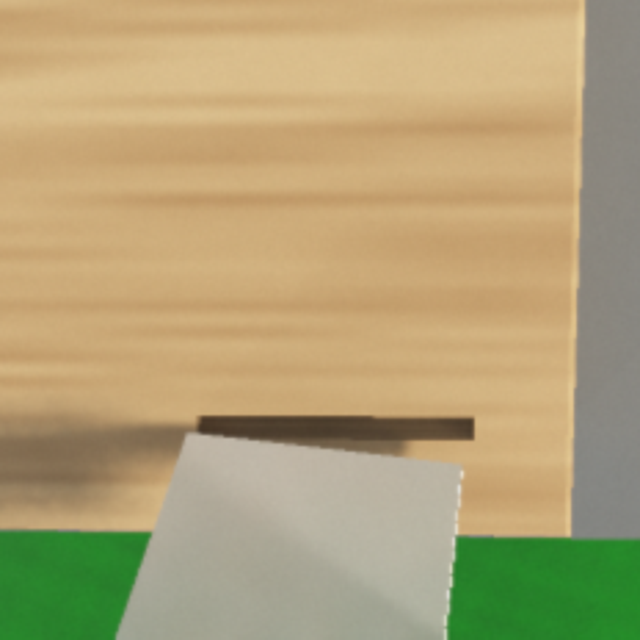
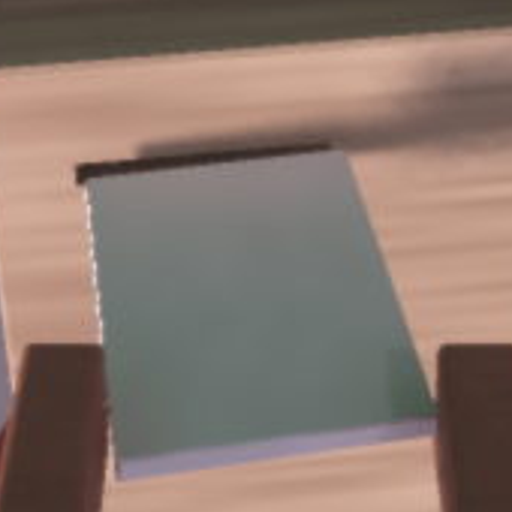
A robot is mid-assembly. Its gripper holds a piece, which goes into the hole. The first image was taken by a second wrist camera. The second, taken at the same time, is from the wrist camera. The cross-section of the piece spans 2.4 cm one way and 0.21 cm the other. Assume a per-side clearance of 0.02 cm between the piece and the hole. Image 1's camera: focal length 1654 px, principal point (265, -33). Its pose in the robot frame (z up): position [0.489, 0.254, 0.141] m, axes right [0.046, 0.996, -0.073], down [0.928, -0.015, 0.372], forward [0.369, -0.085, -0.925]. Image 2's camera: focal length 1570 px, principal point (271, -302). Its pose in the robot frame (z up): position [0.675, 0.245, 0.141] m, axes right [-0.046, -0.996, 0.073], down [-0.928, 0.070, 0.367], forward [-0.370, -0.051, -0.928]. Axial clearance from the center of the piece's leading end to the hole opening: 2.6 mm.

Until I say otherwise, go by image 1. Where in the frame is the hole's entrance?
(335, 427)
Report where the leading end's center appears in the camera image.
(323, 456)
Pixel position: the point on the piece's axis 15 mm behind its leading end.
(295, 579)
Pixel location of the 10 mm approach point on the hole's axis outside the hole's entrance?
(330, 504)
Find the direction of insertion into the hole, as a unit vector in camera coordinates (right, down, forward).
[0.07, -0.37, 0.93]
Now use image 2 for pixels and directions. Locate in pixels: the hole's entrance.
(205, 164)
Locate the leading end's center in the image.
(216, 171)
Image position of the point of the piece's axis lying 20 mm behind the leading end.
(253, 330)
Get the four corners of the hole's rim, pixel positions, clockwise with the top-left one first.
(73, 164), (335, 142), (336, 164), (76, 186)
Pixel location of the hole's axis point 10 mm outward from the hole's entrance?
(209, 237)
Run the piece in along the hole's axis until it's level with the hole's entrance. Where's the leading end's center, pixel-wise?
(215, 153)
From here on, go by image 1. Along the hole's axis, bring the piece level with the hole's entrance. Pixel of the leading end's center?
(324, 437)
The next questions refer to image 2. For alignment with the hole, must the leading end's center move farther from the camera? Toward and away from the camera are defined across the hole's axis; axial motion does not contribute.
yes
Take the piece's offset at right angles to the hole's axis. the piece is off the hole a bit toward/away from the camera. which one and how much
toward, 1.1 mm
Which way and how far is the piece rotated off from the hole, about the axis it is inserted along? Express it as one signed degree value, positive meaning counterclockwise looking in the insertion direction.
-2.6°
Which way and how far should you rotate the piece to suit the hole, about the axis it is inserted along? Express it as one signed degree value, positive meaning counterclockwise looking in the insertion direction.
+2.6°
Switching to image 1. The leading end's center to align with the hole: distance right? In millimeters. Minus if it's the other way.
0.9
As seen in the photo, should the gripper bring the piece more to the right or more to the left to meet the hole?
It should bring it more to the right.
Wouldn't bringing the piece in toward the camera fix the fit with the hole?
Yes
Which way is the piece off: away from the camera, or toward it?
away
